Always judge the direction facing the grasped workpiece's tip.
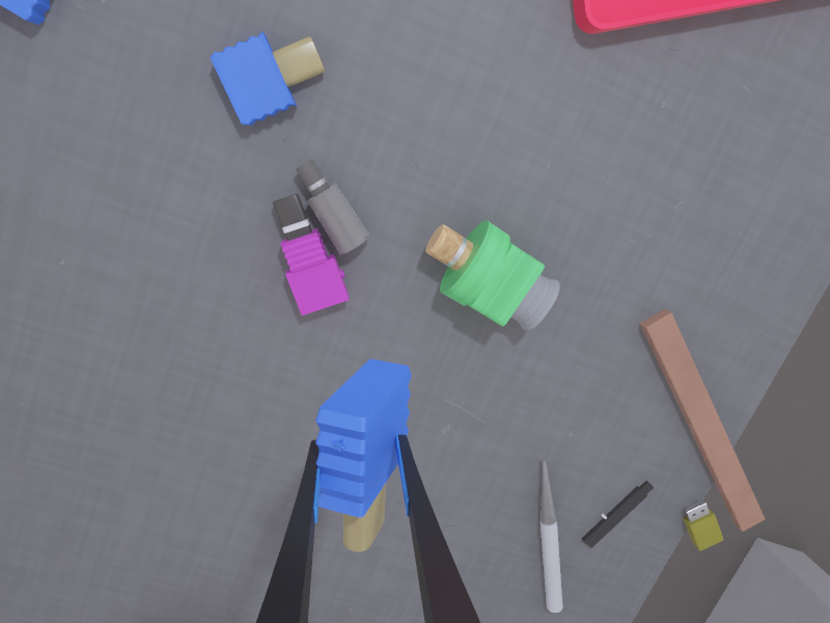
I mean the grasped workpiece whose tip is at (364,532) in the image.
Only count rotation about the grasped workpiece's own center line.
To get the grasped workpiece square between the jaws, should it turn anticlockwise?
No
